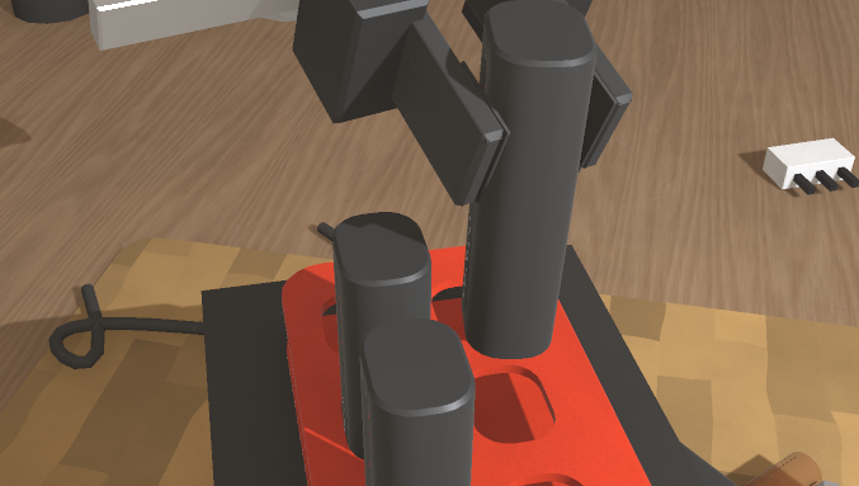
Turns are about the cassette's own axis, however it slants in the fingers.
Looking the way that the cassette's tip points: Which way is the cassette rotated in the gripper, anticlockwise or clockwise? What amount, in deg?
26° clockwise
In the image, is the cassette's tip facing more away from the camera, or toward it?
away
